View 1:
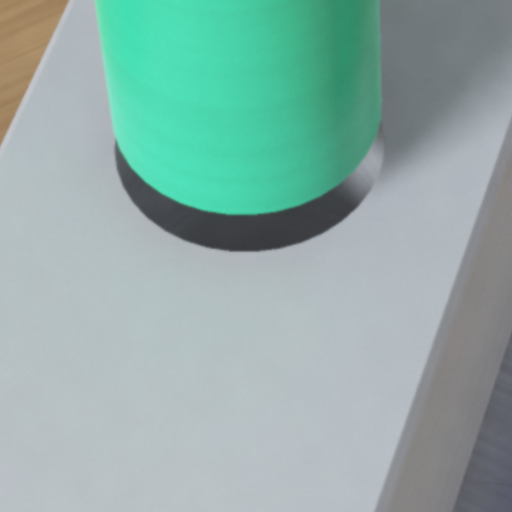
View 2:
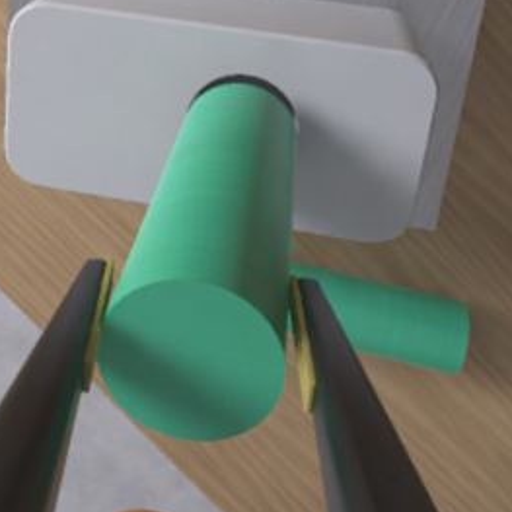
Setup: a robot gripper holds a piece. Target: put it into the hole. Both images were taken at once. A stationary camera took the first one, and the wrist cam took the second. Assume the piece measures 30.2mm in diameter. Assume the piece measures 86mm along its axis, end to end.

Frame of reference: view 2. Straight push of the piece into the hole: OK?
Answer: Yes. It's lined up and straight, so slide it straight in.
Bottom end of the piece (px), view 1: x=247, y=107
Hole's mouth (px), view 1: x=249, y=143
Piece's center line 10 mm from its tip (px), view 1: x=242, y=48
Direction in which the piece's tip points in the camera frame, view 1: [-0.03, 0.55, 0.84]
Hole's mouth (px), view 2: x=241, y=127
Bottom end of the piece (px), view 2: x=239, y=137
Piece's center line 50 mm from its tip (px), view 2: x=216, y=239
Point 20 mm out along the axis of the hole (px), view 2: x=234, y=160
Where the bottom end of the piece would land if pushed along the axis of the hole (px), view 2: x=241, y=127
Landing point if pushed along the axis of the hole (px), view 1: x=250, y=143
